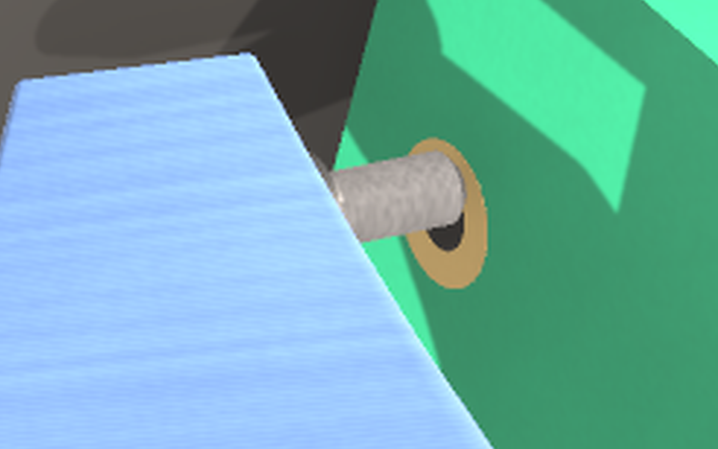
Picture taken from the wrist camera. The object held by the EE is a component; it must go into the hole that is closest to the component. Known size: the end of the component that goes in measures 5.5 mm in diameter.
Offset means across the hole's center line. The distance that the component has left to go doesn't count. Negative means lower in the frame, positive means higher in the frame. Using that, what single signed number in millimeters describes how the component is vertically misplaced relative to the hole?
+1.9 mm

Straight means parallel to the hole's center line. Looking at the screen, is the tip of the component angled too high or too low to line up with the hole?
Too high

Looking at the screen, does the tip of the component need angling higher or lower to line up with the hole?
Lower

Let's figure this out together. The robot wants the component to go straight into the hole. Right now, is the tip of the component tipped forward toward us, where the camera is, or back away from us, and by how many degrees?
Forward toward us, 4 degrees.

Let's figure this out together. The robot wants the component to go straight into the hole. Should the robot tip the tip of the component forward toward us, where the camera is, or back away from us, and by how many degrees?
Back away from us, 4 degrees.

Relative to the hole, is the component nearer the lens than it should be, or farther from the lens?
Nearer

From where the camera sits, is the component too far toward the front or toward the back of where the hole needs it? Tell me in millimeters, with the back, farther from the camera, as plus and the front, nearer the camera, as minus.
-3.9 mm
